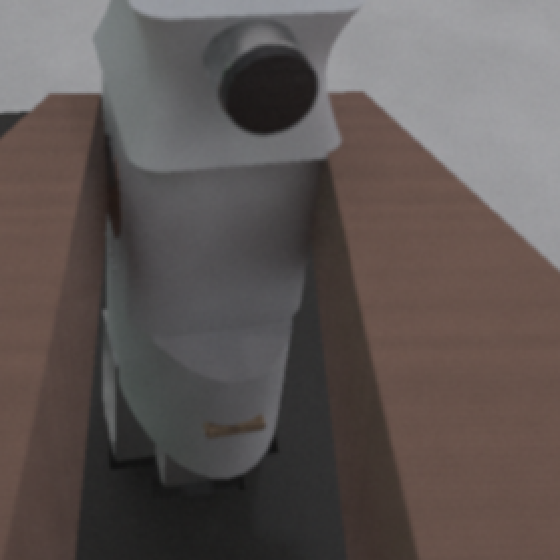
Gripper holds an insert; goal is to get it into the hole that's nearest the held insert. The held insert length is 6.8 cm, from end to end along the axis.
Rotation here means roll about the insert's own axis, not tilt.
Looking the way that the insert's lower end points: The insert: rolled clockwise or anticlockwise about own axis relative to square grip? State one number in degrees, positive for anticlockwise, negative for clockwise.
13

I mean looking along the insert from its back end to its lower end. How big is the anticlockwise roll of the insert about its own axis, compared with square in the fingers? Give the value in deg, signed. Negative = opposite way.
13

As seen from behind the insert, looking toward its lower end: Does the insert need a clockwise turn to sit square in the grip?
yes

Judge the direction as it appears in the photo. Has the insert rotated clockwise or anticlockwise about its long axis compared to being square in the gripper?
anticlockwise
